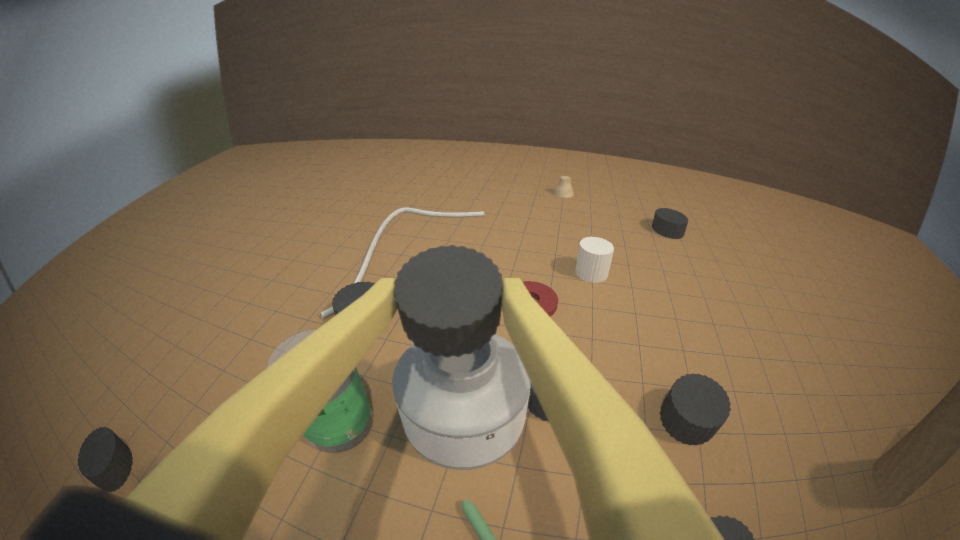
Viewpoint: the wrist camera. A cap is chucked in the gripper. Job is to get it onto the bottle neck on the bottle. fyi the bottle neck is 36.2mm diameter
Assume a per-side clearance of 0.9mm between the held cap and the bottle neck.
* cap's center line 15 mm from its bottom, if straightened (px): (449, 285)
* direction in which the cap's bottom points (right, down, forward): [-0.01, 0.69, 0.73]
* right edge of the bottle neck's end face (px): (495, 347)
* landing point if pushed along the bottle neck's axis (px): (453, 356)
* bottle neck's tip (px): (459, 349)
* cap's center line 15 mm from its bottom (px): (448, 291)
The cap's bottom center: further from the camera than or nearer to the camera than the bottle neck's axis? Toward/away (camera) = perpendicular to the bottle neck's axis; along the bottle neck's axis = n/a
nearer
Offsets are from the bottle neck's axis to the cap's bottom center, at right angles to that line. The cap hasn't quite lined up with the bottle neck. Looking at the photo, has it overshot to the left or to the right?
It has overshot to the left.
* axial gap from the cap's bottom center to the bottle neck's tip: 26 mm
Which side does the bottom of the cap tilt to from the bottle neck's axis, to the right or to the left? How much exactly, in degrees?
1 degree right
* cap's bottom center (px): (450, 314)
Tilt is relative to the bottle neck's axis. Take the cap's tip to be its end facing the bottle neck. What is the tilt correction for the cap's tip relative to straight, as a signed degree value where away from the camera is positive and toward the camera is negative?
-12°
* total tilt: 12 degrees
